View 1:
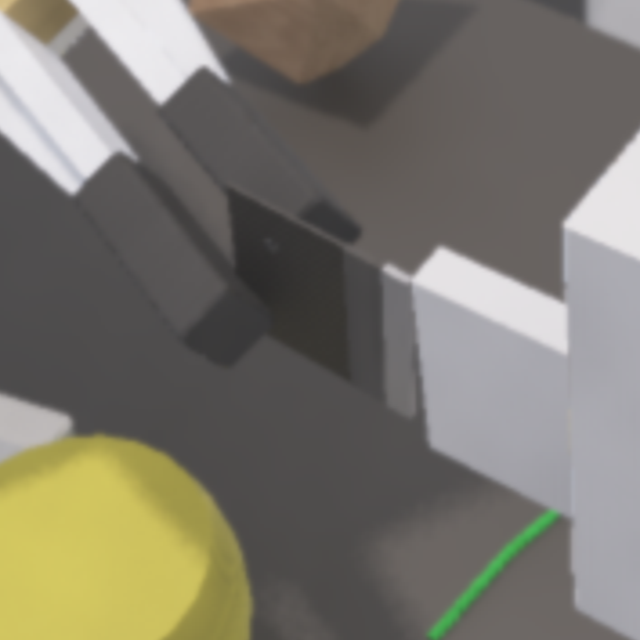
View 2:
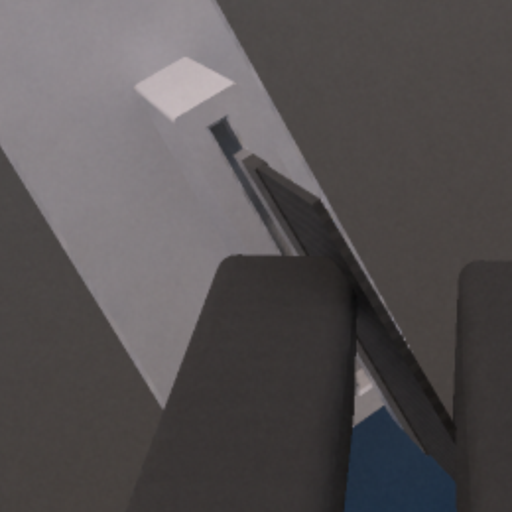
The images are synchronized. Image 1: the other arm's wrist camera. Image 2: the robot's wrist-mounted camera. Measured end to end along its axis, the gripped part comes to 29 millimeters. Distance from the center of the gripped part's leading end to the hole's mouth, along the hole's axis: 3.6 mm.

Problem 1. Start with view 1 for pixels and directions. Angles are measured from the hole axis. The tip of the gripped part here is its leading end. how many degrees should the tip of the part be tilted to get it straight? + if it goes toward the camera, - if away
+3°

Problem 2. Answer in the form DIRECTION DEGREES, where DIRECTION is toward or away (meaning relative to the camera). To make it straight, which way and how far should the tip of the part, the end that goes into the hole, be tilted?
toward 3

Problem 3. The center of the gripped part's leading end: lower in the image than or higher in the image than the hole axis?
lower
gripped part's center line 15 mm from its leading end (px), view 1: [318, 299]
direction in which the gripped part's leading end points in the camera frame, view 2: [-0.33, 0.01, 0.94]

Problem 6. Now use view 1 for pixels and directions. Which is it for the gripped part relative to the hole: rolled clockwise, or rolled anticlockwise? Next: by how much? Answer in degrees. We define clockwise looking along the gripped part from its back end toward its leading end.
1° anticlockwise
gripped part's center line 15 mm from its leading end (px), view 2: [364, 326]

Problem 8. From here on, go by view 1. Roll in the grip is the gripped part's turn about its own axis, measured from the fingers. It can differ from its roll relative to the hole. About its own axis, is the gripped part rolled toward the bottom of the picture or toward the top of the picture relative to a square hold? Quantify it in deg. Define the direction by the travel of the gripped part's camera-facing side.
33° up
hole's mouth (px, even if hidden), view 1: [435, 350]
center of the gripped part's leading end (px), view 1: [412, 351]
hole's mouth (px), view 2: [295, 258]

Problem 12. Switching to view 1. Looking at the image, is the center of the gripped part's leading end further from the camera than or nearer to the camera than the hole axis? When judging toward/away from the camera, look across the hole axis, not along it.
further

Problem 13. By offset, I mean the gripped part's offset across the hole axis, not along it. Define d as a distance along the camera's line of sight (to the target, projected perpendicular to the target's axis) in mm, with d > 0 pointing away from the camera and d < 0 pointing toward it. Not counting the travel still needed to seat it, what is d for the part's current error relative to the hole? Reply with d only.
1.5
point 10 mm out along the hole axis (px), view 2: [326, 287]
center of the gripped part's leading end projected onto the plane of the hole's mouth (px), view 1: [435, 362]
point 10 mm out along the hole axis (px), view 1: [371, 319]
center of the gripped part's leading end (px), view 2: [319, 286]

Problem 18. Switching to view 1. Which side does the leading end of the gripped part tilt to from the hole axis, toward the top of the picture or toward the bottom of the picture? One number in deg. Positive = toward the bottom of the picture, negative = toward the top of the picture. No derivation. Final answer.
3
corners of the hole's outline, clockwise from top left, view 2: [209, 129], [226, 118], [376, 381], [360, 391]
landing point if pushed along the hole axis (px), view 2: [309, 275]
